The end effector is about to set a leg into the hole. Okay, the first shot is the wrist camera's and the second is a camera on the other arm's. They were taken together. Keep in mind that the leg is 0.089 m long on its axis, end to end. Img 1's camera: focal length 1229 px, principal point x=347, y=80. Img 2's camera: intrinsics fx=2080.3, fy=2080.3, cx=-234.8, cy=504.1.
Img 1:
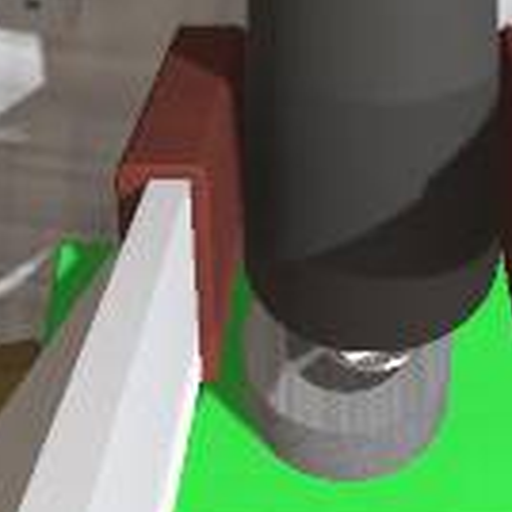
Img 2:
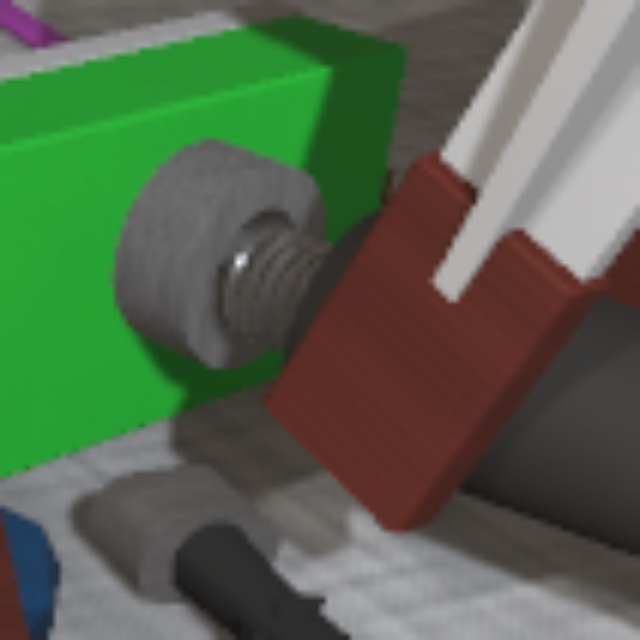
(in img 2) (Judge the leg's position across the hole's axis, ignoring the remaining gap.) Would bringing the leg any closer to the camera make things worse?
Yes
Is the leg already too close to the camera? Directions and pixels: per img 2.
Yes
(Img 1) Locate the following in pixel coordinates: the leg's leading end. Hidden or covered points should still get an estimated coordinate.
x=370, y=325
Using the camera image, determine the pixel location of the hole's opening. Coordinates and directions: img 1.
x=346, y=337
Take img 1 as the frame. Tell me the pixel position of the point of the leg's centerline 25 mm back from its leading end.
x=371, y=208
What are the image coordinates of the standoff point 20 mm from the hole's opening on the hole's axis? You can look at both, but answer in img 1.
x=345, y=248
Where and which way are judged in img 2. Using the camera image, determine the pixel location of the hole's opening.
x=256, y=269
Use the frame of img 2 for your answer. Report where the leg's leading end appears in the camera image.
x=258, y=279
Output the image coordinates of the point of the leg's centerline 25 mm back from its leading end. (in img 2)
x=409, y=343
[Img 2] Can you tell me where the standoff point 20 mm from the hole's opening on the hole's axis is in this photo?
x=373, y=318
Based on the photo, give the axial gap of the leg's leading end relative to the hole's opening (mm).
3.2
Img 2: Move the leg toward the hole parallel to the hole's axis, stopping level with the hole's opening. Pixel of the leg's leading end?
x=240, y=272
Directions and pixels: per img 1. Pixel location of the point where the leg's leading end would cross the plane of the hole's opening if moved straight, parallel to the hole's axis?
x=370, y=338
